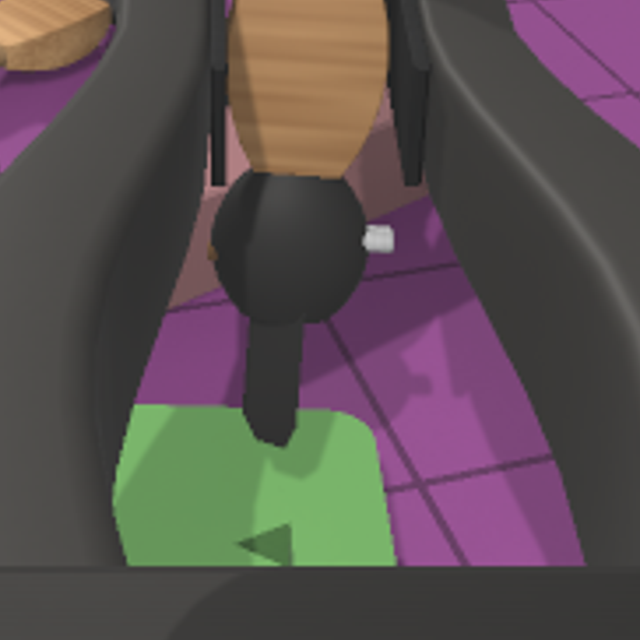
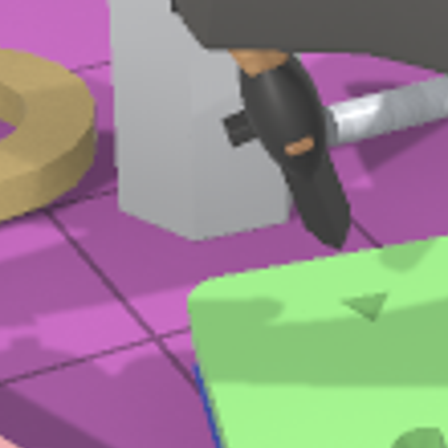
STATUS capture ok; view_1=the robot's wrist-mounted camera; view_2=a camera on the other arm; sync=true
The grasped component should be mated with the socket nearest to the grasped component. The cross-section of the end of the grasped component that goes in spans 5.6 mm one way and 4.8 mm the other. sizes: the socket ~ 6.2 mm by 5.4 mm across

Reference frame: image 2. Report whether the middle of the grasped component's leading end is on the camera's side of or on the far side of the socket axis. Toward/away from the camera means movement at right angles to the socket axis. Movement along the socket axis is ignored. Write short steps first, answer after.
Image 2: tip at (338,243), socket at (367,304)
Image 1: tip at (274,441), socket at (272,545)
Let g be the gap along the axis, d the offset away from image 2's camera, and s the offset to the right in image 2
s ≈ -2.7 mm
In image 2 it looks 7.0 mm out along the axis: 0.83 g + 0.56 d = 7.0
In image 1 it looks -0.4 mm across the axis (right is positive): 1.0 d - 0.09 s = -0.4
Solving: g = 8.9 mm, d = -0.6 mm
=> camera's side
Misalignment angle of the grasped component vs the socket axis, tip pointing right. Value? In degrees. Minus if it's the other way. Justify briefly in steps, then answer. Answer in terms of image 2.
Tip at (338,243)
20 mm back along its center line: (278,93)
If it were straight, that would be at (324,84)
The difference has a component of 46.8 px left
At about 9.45 px/mm, that's 46.8 / 9.45 = 5.0 mm
Its back end leans asin(5.0 / 20) = 14° that way, so its tip points right
=> 14
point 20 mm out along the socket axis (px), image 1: (283,353)
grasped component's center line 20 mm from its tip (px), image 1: (291,224)
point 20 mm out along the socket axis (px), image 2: (355,152)
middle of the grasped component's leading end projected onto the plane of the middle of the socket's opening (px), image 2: (343,309)
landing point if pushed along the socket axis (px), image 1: (270,523)
